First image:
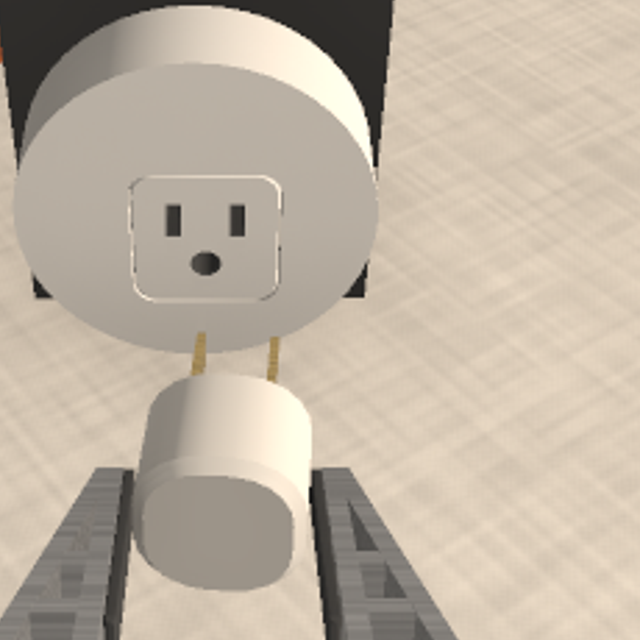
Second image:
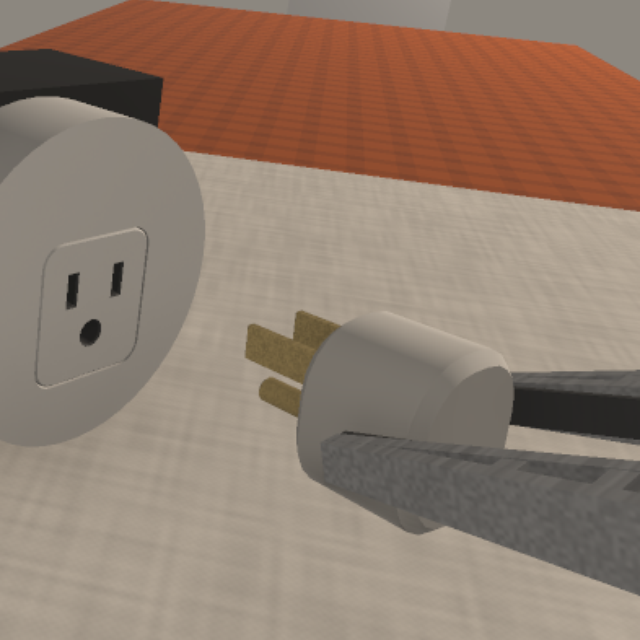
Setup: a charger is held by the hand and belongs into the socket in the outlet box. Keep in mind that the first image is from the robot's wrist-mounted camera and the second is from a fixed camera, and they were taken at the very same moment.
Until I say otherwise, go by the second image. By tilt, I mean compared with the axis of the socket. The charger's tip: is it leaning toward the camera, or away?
away
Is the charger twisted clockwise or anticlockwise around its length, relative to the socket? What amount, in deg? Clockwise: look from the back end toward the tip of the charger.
0°
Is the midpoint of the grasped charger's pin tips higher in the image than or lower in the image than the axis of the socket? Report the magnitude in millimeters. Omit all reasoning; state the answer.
Higher, 6.5 mm
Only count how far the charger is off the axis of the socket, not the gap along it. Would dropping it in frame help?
Yes
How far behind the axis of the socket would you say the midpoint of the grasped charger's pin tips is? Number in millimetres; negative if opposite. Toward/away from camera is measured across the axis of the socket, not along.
3.3
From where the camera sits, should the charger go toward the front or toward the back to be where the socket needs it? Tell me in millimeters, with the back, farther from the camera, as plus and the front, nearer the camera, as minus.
-3.3 mm
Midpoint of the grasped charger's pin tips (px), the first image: [238, 369]
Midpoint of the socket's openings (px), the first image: [205, 241]
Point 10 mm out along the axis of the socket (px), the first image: [205, 273]
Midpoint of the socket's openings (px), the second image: [93, 307]
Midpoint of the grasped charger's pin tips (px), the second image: [269, 358]
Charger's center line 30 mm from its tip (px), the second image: [411, 423]
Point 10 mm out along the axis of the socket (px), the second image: [126, 324]
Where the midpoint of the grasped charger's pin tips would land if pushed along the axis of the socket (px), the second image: [115, 284]
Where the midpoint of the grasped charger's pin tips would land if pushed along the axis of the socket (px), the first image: [236, 225]
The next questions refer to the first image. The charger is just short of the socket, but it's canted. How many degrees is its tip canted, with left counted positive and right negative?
-5°
